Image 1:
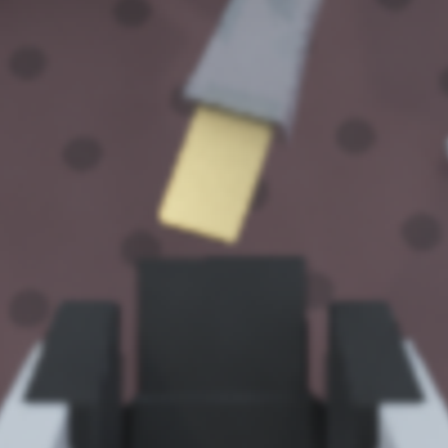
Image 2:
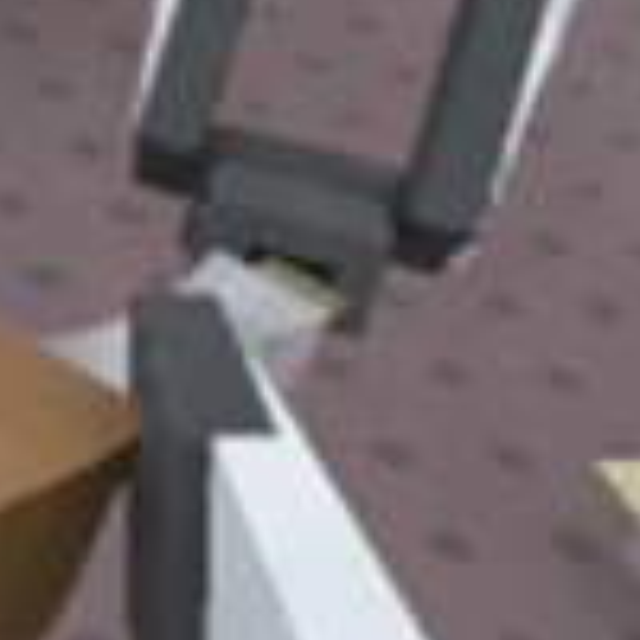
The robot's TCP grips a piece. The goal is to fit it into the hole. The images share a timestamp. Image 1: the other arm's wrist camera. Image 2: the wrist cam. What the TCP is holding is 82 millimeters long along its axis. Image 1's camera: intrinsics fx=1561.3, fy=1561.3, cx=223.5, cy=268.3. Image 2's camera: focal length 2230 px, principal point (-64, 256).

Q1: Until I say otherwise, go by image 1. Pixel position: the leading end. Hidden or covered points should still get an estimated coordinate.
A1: (197, 232)

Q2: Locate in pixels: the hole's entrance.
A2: (219, 266)

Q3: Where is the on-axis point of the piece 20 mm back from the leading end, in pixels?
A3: (257, 60)

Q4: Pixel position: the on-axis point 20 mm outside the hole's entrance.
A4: (216, 83)

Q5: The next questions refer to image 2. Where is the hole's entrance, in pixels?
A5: (284, 269)

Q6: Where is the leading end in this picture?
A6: (307, 288)

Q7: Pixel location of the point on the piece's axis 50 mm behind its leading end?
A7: (58, 425)

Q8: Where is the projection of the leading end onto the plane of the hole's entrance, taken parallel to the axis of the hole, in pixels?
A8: (308, 275)

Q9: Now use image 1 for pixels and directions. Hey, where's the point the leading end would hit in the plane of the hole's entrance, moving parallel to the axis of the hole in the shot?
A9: (198, 266)

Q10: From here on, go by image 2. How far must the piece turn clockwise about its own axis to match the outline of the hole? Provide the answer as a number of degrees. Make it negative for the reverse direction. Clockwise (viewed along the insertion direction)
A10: -9

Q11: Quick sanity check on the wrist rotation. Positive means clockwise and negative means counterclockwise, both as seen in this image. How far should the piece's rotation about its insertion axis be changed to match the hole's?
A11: -9°

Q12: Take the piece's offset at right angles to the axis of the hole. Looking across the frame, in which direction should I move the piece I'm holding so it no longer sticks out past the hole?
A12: To the left.

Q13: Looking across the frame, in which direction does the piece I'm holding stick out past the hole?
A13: To the right.

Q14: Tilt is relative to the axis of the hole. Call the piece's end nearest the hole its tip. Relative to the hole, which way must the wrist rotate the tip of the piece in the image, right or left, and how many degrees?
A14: Left, 19 degrees

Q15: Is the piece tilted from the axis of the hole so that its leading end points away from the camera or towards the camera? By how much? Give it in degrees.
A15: Away, 4°

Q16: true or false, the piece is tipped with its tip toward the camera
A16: false

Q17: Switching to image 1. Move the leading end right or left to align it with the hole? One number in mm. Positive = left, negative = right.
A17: -2
